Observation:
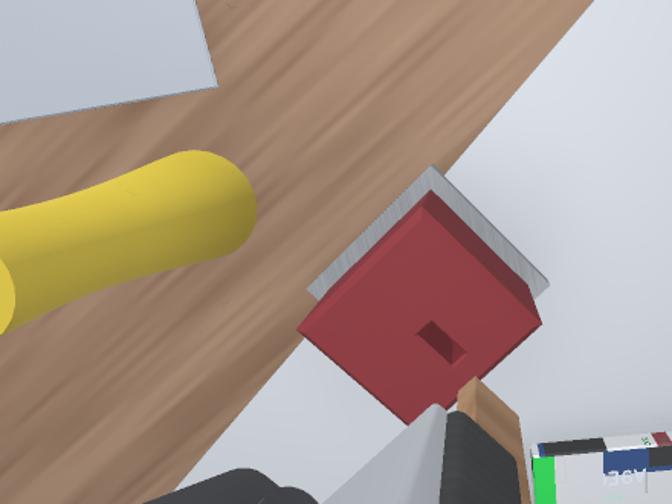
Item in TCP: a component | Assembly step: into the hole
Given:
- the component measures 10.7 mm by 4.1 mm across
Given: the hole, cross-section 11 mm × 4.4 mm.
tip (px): [488, 403]
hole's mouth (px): [441, 344]
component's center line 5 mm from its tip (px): [489, 422]
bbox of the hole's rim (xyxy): [417, 322, 465, 366]
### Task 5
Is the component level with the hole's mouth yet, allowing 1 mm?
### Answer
no
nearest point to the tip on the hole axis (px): [432, 423]
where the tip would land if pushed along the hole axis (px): [482, 329]
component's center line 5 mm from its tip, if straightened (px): [489, 422]
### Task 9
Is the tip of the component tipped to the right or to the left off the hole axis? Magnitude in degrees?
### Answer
right, 1 deg
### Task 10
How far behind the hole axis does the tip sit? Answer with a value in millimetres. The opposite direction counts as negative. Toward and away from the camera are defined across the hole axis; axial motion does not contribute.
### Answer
-3.8
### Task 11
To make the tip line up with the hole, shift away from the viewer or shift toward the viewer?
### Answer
away
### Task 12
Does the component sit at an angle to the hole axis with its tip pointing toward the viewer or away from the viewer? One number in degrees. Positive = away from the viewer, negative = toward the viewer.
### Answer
0
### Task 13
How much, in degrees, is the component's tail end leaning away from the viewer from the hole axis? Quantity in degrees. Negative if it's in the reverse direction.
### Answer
0
